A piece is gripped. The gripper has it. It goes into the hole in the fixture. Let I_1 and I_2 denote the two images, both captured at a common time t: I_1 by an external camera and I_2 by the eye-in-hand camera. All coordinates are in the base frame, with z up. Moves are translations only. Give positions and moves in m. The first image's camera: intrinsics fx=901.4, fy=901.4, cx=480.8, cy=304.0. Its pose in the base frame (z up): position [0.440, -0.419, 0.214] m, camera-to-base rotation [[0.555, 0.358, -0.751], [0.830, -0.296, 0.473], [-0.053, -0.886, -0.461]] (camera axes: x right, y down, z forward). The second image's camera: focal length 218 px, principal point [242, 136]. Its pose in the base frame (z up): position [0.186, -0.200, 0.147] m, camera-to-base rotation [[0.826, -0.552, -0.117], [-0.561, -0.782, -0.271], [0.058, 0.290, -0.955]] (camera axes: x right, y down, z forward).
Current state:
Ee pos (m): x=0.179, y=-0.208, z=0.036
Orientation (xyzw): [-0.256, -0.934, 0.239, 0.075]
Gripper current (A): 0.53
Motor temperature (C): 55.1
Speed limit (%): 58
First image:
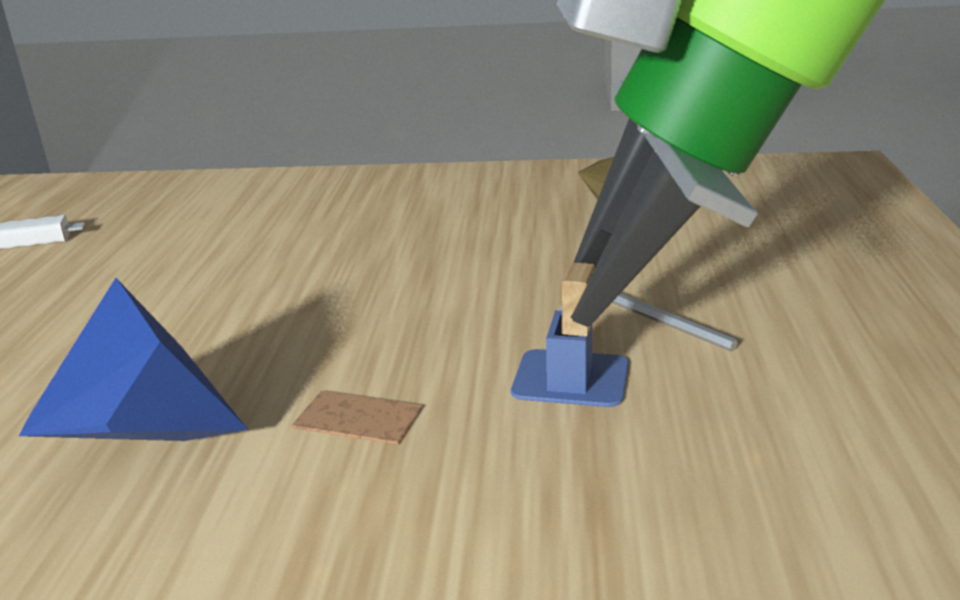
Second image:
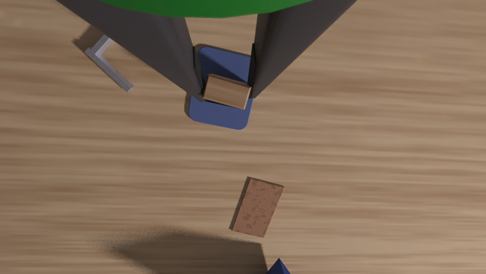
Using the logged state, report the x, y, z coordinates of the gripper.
x=0.179, y=-0.208, z=0.036
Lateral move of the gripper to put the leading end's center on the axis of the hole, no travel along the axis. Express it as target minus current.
x=-0.003, y=-0.003, z=0.000
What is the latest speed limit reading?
58%
